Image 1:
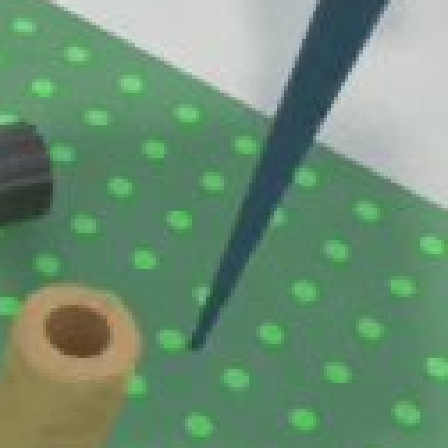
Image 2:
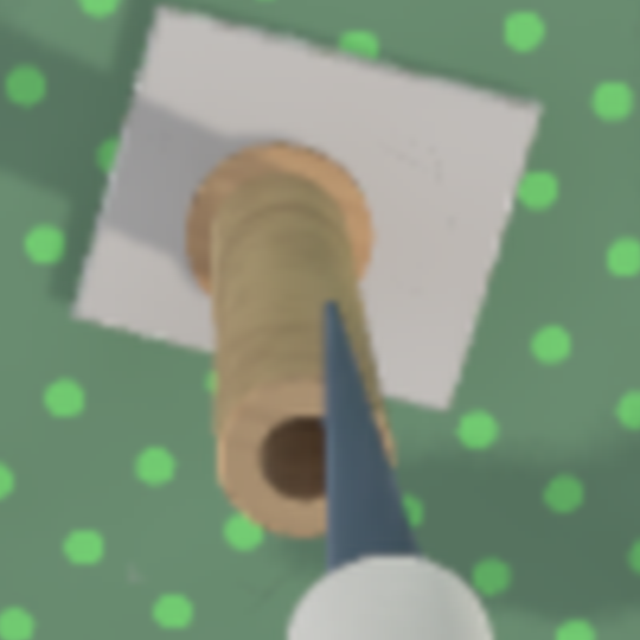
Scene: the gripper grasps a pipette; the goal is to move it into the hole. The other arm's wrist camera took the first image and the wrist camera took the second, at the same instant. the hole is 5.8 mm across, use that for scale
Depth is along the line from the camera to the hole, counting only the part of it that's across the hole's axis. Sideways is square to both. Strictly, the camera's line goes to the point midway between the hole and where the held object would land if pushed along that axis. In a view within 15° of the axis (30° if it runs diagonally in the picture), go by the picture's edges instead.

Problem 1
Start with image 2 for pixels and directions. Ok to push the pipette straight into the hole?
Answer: No. Shift the pipette 3 mm left and 9 mm away from the camera. Then push it straight in.
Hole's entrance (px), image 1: [77, 331]
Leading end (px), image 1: [194, 347]
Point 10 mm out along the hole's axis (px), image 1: [104, 255]
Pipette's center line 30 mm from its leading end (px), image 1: [311, 90]
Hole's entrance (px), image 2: [305, 458]
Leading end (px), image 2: [330, 309]
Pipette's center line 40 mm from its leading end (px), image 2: [373, 557]
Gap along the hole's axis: 0 mm
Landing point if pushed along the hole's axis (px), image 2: [330, 308]
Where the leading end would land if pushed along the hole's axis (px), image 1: [194, 348]
